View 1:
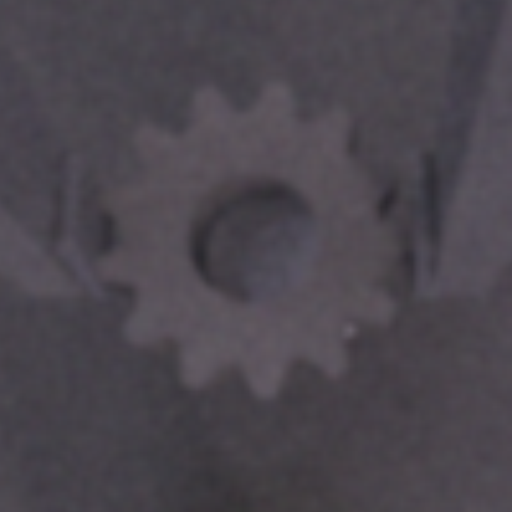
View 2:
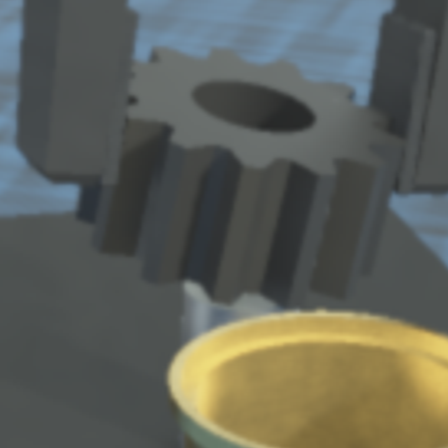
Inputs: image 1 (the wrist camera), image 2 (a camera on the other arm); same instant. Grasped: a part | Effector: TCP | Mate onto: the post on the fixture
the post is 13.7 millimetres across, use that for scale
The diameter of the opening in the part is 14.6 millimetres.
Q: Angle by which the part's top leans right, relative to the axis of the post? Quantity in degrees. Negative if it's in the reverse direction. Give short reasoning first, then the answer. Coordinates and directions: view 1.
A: Bottom at (264, 255)
10 mm back along its center line: (258, 245)
If it were straight, that would be at (246, 236)
The difference has a component of 11.1 px right
At about 8.39 px/mm, that's 11.1 / 8.39 = 1.3 mm
Its top leans asin(1.3 / 10) = 7° that way, so its bottom points left
Answer: 7

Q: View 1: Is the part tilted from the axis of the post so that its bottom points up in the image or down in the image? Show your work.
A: Bottom at (264, 255)
10 mm back along its center line: (258, 245)
If it were straight, that would be at (246, 236)
The difference has a component of 8.8 px down in the image
At about 8.32 px/mm, that's 8.8 / 8.32 = 1.1 mm
Its top leans asin(1.1 / 10) = 6° that way, so its bottom points up in the image
Answer: up

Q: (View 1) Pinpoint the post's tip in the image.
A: (294, 268)

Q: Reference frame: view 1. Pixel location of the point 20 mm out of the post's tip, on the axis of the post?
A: (262, 230)

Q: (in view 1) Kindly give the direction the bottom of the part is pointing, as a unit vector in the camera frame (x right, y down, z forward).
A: [0.00, 0.08, 1.00]

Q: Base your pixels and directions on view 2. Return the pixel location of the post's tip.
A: (242, 287)

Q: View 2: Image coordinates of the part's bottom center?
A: (224, 236)

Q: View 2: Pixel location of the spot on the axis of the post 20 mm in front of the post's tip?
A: (250, 127)

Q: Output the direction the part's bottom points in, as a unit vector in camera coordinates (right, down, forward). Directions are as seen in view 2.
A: [-0.21, 0.91, 0.35]

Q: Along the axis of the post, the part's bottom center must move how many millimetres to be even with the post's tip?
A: 6.7 mm

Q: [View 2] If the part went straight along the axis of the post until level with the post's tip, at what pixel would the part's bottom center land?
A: (221, 288)

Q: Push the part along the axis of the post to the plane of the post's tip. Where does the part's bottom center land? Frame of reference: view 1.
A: (275, 267)
